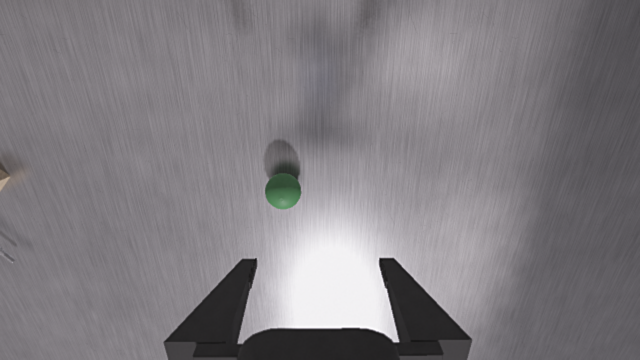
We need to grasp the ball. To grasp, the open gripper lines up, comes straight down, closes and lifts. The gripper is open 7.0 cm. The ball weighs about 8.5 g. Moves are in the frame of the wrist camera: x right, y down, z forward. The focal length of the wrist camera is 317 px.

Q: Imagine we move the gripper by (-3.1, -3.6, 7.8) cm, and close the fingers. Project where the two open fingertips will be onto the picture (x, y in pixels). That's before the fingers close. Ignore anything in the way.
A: (238, 193) and (323, 193)

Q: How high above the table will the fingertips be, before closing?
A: 1.7 cm

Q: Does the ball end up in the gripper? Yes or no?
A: Yes
